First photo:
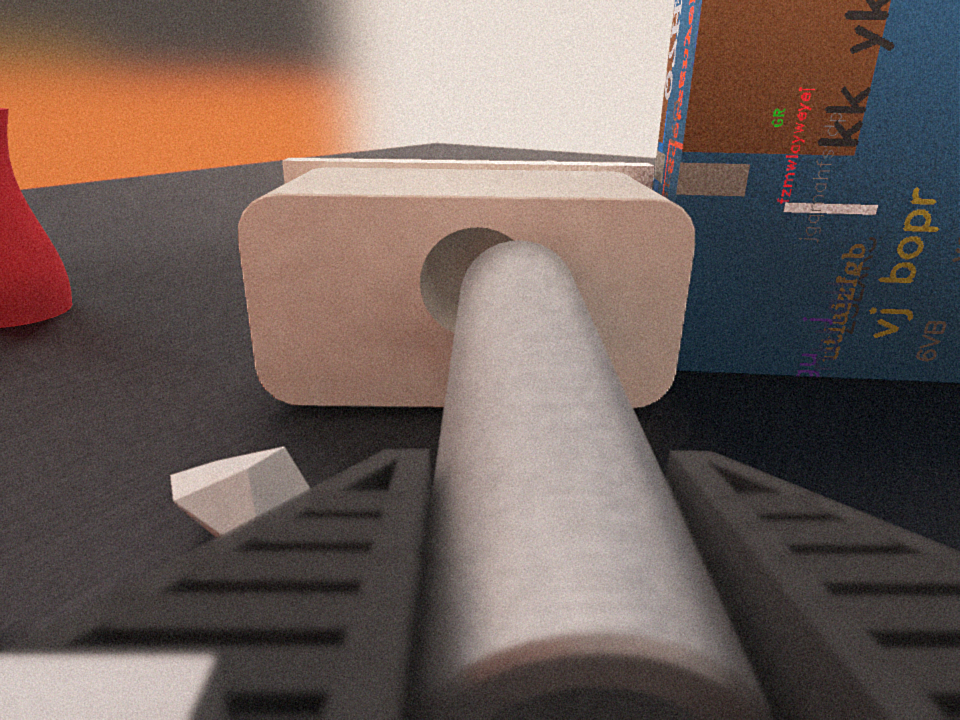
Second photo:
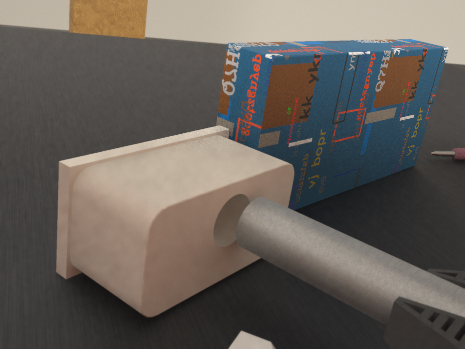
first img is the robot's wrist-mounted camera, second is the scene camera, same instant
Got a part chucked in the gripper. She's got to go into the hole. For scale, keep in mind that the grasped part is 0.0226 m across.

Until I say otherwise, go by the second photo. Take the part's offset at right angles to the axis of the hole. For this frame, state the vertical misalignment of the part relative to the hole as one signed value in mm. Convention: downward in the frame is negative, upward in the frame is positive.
+3.2 mm
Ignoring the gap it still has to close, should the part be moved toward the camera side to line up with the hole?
Yes
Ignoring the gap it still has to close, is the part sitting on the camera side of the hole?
No
